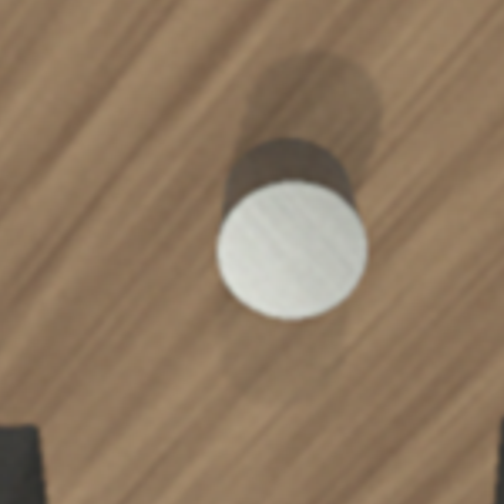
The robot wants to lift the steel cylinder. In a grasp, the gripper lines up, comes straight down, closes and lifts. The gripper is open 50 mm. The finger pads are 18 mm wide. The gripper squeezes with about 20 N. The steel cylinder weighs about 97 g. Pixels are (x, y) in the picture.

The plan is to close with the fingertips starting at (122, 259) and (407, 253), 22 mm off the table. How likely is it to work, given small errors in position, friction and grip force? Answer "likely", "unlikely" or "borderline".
borderline
